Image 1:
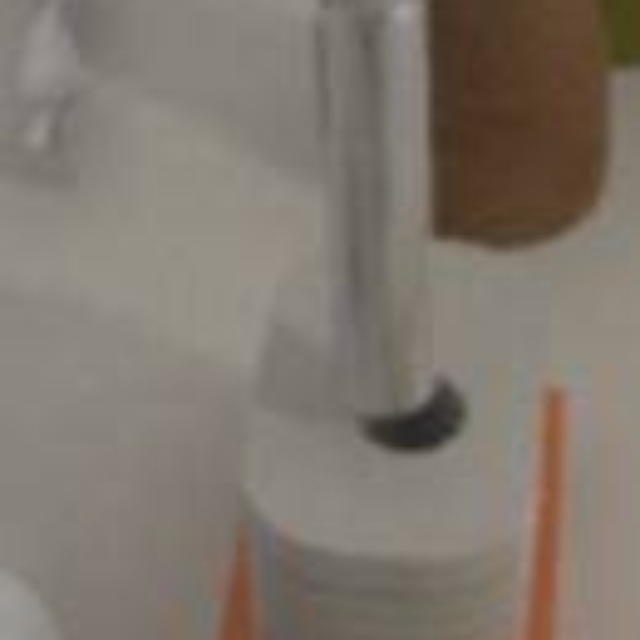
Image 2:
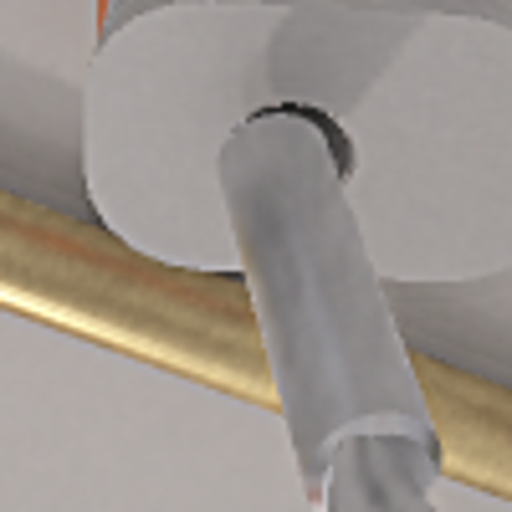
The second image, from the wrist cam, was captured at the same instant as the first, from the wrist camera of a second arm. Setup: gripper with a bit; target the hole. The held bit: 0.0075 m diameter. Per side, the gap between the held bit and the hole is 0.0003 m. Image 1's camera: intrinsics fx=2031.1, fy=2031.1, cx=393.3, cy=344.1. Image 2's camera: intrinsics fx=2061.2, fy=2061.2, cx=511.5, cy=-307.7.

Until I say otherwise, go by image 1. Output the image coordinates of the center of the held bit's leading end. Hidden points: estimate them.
x=385, y=396
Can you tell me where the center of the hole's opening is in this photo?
x=410, y=410
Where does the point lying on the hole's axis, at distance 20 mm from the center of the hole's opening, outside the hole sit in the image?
x=414, y=213
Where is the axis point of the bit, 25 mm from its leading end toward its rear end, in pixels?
x=372, y=83
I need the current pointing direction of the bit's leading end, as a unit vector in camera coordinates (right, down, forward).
[0.03, 0.86, 0.51]
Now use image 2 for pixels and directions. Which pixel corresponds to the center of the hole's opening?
x=291, y=155
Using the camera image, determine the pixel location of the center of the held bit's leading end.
x=271, y=156
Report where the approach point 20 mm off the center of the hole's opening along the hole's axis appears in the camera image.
x=263, y=362
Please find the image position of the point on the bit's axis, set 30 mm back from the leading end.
x=371, y=463
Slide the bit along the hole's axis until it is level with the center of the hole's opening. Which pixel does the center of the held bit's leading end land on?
x=274, y=133
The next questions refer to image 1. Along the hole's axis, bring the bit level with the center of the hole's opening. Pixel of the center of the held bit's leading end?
x=385, y=420
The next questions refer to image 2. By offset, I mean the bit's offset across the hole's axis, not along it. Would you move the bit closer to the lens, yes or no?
No
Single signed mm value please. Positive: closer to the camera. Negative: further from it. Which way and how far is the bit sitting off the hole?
1.7
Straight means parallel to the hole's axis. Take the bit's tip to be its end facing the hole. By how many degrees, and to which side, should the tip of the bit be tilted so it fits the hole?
15° to the right
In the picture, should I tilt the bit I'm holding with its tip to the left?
No
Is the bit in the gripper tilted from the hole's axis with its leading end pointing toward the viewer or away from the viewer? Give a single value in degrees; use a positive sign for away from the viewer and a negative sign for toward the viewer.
5
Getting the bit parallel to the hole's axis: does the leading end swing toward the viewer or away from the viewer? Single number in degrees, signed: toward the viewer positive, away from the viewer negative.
5
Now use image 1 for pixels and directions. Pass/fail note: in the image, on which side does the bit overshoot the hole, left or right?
Left
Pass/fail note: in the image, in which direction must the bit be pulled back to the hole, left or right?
Right
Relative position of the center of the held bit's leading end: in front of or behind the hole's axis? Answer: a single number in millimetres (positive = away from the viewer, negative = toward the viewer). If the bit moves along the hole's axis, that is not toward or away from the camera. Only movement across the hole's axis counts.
-1.1
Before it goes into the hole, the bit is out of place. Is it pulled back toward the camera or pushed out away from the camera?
Pulled back
